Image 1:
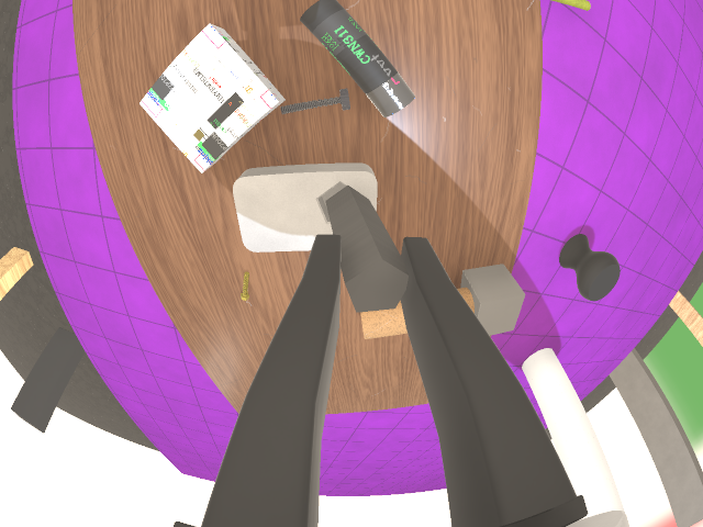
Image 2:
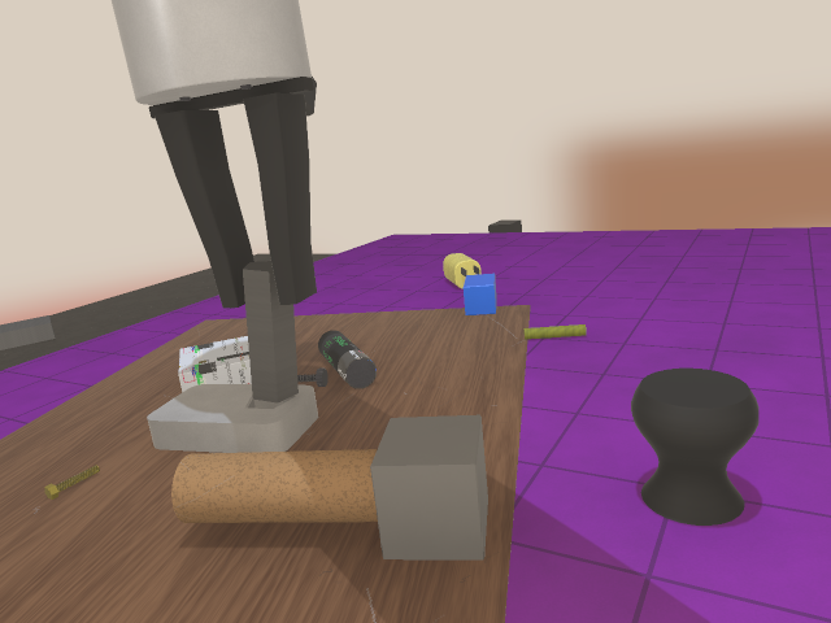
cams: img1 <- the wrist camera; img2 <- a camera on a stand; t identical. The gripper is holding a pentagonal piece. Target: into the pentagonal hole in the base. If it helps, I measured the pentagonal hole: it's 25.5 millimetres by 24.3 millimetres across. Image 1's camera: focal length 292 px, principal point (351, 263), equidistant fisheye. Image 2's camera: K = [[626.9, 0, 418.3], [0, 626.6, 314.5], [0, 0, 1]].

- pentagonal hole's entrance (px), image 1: (340, 205)
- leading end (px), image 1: (347, 206)
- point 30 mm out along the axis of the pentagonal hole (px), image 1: (341, 230)
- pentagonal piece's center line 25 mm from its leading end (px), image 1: (355, 227)
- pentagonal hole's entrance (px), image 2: (269, 399)
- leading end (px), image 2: (275, 393)
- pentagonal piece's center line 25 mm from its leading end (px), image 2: (272, 350)
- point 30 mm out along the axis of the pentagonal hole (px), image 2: (260, 348)
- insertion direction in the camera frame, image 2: [0.10, 0.96, 0.27]
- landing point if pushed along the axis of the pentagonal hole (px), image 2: (276, 398)
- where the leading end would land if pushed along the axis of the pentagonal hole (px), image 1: (347, 204)
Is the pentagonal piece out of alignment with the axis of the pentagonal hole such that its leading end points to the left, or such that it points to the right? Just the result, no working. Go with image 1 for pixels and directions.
left
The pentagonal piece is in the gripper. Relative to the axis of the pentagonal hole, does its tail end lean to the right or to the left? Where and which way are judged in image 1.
right
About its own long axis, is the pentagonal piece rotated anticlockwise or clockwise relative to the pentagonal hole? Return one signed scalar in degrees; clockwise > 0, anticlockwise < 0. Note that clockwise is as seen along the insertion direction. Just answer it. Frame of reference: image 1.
2.0
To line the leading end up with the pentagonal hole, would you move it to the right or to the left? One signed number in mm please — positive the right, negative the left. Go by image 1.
-3.7
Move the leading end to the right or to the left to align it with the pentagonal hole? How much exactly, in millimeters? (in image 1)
3.7 mm left
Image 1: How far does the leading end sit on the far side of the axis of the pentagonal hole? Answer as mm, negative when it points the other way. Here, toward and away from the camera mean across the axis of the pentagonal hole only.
-0.5
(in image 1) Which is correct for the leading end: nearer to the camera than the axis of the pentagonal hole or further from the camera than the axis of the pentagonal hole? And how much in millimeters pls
0.5 mm nearer
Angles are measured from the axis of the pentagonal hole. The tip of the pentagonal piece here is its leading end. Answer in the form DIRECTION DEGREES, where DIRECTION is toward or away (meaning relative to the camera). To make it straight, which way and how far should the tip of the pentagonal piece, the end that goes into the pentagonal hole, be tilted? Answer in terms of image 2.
toward 3.9
